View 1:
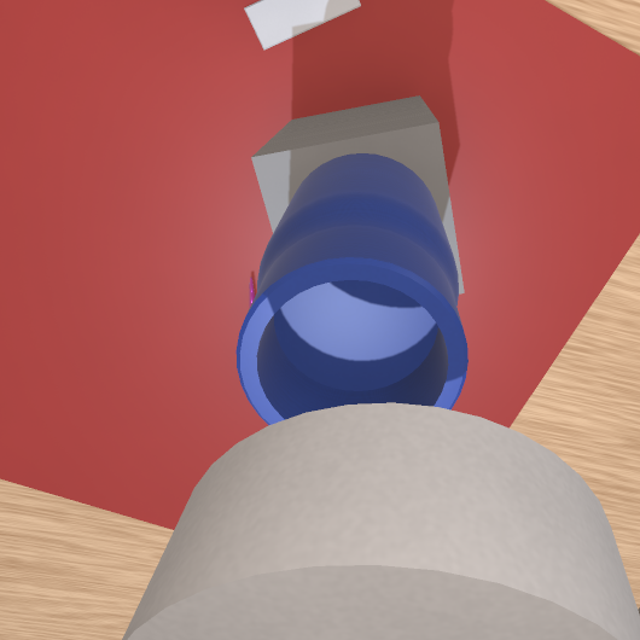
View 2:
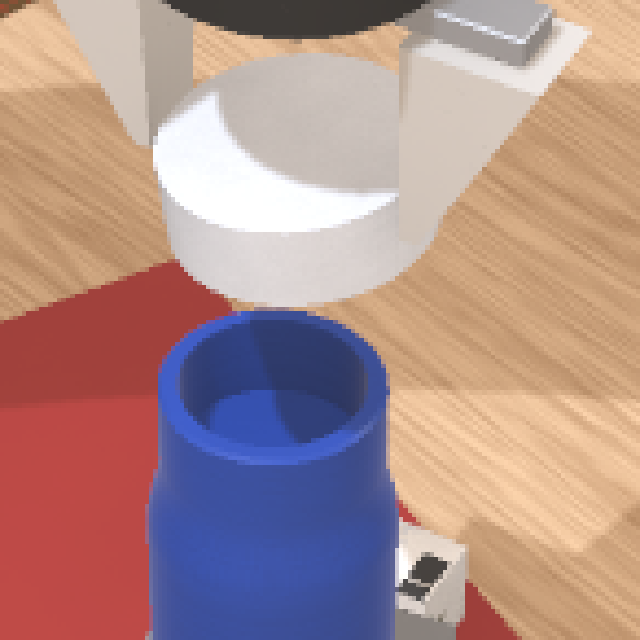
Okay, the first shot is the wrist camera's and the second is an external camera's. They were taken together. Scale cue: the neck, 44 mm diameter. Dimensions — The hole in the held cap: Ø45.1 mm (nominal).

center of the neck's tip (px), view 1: (353, 367)
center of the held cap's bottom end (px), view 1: (396, 567)
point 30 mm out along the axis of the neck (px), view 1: (344, 482)
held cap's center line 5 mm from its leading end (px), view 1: (393, 609)
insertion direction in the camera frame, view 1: [-0.05, -0.39, 0.92]
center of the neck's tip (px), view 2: (273, 381)
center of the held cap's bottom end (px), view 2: (305, 214)
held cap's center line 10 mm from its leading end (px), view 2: (299, 172)
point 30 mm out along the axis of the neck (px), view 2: (273, 261)
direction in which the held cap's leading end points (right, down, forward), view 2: [0.05, 0.72, 0.69]
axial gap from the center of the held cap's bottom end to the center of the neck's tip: 44.3 mm
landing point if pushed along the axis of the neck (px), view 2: (304, 394)
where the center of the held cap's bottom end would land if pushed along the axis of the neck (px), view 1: (389, 365)
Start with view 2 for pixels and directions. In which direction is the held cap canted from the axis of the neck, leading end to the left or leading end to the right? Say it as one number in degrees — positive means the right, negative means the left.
6.8
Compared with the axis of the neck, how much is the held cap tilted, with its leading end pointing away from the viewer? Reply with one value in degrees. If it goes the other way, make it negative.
0.9
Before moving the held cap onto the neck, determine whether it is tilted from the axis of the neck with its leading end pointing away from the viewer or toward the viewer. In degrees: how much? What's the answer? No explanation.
away, 0.9°
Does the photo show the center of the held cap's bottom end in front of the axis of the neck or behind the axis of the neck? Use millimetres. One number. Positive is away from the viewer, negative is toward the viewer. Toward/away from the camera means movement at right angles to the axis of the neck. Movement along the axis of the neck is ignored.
-3.6
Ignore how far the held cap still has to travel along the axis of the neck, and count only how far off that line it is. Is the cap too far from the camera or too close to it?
Too close to the camera, by 3.6 mm.
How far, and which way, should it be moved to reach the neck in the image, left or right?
5.8 mm left
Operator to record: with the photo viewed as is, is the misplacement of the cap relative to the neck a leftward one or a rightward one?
Rightward
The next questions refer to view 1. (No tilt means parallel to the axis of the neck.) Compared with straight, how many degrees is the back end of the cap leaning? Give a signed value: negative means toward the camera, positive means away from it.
+4.7°
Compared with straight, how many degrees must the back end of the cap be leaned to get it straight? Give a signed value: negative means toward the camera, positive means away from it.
-4.7°
